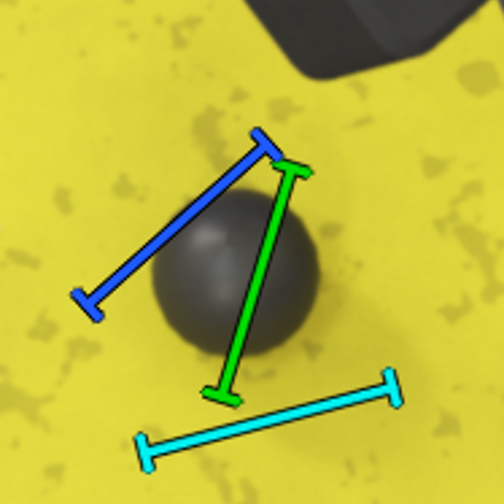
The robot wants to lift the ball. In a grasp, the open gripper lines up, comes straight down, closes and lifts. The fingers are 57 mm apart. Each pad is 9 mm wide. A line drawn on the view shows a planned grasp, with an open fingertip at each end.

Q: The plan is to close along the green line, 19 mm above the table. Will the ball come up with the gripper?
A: Yes.
